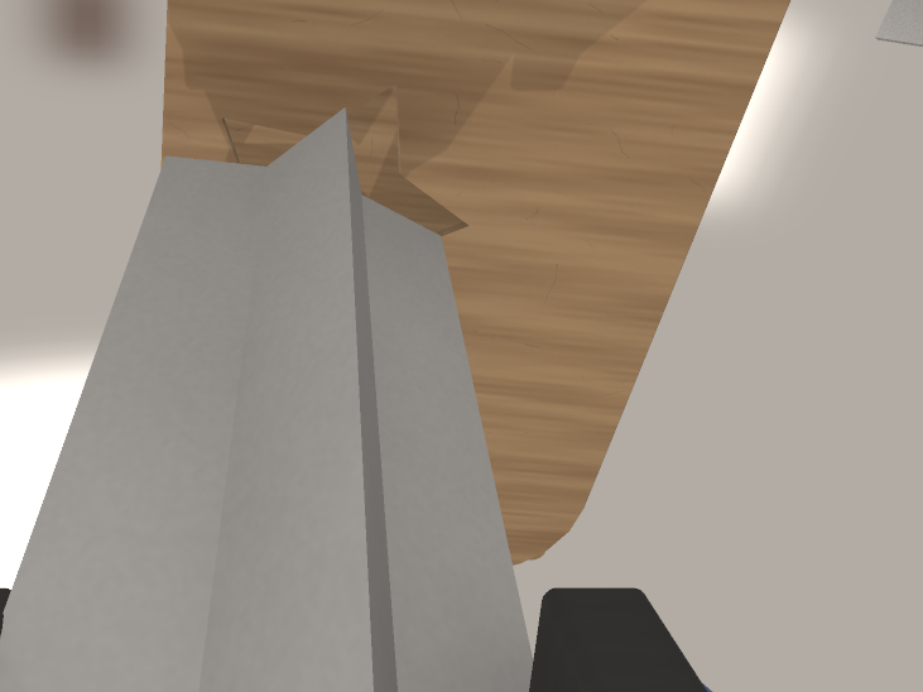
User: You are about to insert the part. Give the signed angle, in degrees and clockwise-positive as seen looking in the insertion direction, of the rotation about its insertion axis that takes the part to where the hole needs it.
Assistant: +7°
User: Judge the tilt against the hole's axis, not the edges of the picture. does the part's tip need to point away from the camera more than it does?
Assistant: yes
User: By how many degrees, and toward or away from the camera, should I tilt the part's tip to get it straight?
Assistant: 13 degrees, away from the camera.
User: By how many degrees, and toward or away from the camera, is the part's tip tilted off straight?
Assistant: 13 degrees, toward the camera.
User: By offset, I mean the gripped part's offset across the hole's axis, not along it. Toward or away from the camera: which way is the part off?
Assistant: Toward the camera
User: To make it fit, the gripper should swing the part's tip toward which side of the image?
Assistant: Left
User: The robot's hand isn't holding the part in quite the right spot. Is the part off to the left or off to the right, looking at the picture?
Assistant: It's off to the left.
